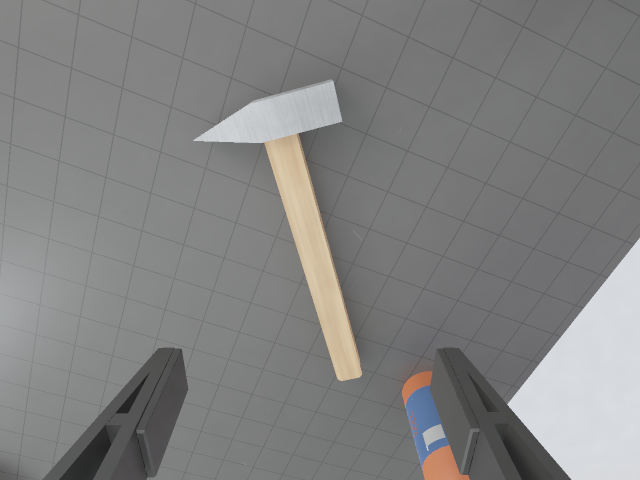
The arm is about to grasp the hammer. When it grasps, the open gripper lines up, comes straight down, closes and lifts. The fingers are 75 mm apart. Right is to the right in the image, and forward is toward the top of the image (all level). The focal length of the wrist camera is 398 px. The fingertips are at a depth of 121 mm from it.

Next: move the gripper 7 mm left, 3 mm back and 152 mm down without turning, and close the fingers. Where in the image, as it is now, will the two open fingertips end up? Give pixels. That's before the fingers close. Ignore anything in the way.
(242, 207) and (357, 208)

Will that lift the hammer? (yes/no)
yes
